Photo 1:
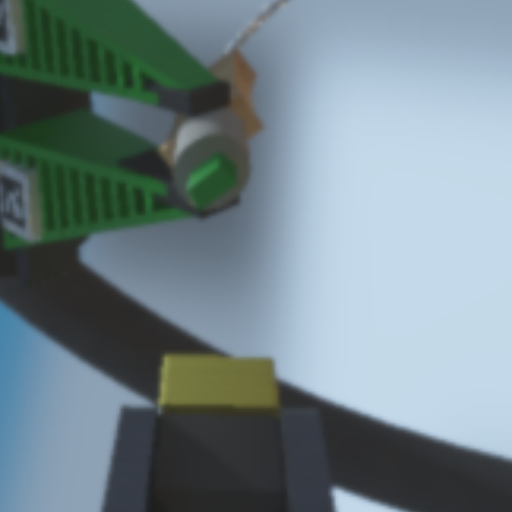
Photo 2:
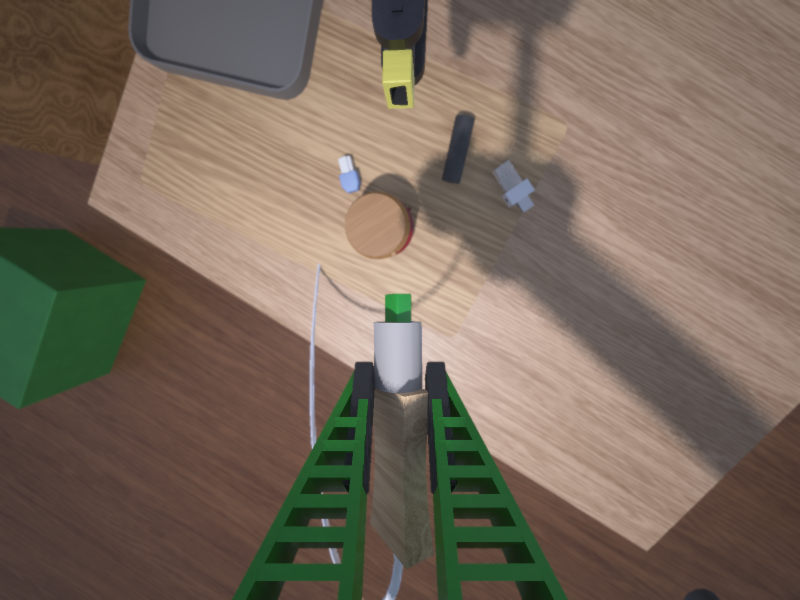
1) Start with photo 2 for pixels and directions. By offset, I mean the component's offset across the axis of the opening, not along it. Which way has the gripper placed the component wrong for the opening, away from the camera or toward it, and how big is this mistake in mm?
Toward the camera, 1.7 mm.
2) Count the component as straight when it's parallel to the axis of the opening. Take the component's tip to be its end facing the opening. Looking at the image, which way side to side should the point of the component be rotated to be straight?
Right
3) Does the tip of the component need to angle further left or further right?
Further right
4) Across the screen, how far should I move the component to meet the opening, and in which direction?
0.9 mm to the left
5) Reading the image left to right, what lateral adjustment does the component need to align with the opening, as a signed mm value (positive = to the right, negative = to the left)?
-0.9 mm
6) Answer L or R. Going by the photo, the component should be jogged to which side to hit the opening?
L
